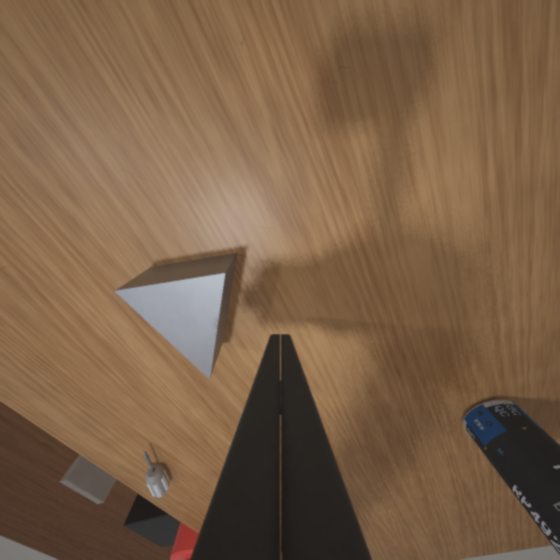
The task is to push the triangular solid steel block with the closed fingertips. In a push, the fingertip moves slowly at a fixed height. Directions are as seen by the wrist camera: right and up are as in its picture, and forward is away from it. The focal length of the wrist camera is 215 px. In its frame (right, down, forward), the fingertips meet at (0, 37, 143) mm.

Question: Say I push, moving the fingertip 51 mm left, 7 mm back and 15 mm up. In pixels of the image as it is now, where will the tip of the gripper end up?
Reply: (199, 315)

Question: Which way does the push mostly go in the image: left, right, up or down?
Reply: left

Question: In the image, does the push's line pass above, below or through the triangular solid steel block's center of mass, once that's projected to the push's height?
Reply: Through it

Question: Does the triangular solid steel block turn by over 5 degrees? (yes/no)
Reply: no

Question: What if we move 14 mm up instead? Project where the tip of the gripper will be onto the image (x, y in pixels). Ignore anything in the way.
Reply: (280, 314)

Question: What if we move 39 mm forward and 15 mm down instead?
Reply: (280, 341)

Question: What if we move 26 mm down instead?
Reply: (280, 375)

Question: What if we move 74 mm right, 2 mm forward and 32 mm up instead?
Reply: (390, 287)

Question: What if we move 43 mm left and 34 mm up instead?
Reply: (215, 284)
